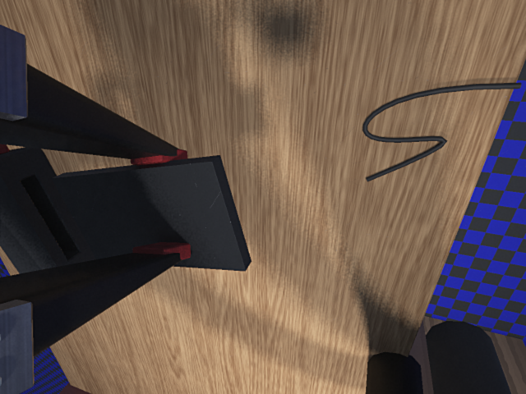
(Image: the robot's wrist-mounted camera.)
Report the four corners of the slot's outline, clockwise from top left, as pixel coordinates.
(20, 180), (35, 174), (80, 252), (68, 260)
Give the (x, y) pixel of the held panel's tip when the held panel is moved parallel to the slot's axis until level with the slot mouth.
(52, 219)
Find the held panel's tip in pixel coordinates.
(81, 219)
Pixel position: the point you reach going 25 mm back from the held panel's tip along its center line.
(116, 218)
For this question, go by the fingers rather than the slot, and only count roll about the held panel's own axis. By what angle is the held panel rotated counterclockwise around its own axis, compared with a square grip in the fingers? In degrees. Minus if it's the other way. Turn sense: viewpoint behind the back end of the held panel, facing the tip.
27
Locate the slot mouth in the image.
(52, 219)
